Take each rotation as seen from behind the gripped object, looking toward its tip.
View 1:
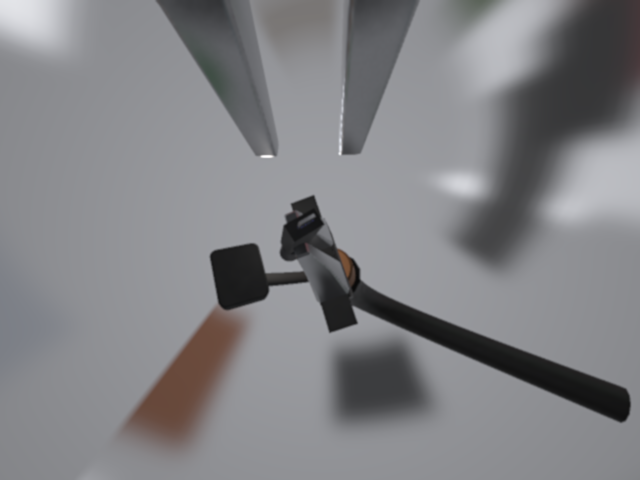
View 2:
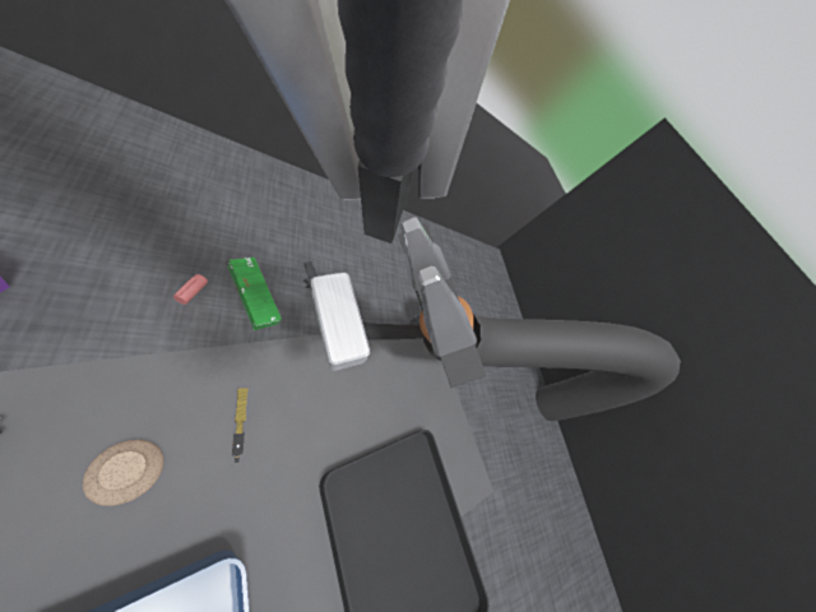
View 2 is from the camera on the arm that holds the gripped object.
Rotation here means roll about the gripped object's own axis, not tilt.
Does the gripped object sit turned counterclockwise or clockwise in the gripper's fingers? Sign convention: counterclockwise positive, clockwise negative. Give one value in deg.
-18

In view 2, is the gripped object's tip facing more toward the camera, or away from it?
away

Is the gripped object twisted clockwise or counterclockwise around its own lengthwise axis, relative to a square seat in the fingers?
clockwise
